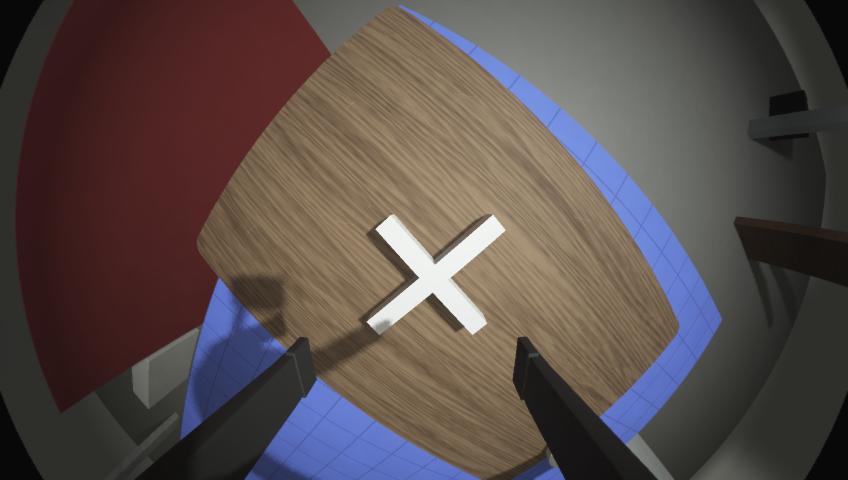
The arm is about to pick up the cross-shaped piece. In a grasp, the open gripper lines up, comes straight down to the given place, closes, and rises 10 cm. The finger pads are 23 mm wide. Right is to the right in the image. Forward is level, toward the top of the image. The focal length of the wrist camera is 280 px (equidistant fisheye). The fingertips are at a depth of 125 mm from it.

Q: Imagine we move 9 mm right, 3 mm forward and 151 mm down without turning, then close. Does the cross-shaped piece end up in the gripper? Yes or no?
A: Yes

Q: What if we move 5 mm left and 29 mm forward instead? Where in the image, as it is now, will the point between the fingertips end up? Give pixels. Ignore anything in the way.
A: [398, 310]

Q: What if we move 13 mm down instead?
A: [412, 351]
